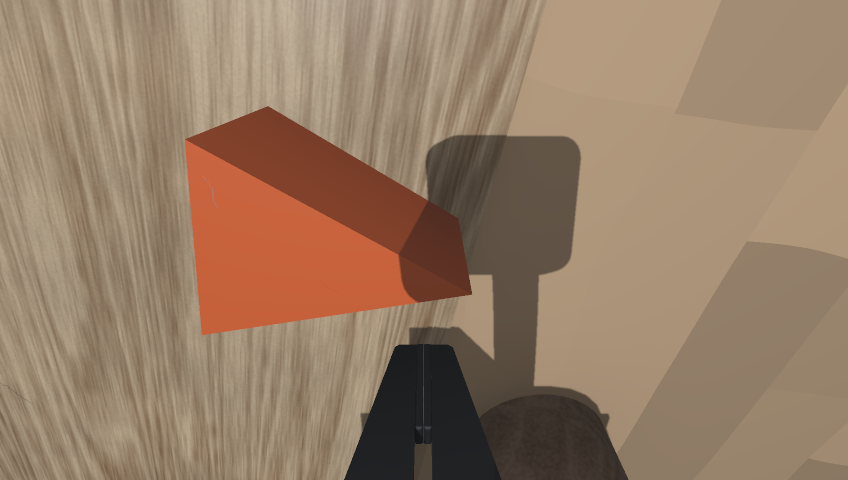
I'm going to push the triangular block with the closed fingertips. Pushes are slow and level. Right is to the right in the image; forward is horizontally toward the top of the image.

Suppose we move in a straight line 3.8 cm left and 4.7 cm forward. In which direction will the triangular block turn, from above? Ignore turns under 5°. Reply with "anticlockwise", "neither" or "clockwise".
clockwise

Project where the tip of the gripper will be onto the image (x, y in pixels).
(267, 203)

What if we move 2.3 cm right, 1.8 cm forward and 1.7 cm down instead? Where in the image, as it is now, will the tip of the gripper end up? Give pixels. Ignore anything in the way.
(495, 270)

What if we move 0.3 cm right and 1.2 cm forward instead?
(433, 319)

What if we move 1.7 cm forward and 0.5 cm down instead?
(423, 292)
